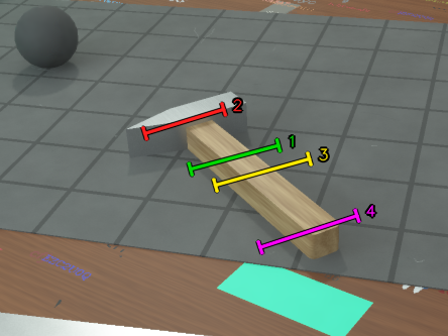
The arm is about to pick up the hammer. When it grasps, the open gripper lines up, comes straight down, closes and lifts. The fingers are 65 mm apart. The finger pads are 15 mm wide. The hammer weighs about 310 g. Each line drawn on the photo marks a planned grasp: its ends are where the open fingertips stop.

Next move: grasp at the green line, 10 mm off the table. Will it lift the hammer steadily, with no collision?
Yes.
